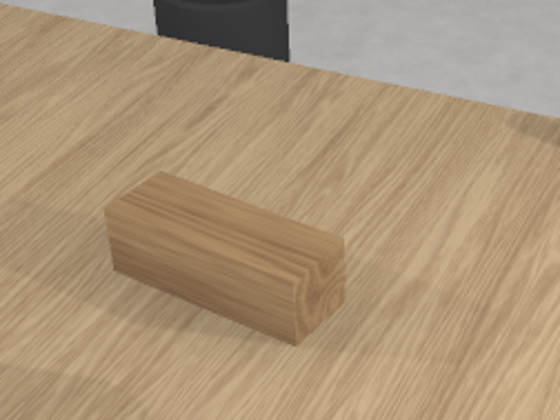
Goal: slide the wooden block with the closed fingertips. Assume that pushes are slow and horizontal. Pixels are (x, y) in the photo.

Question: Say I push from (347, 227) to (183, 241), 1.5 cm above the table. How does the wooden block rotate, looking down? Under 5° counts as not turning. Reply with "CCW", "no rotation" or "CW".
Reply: CCW
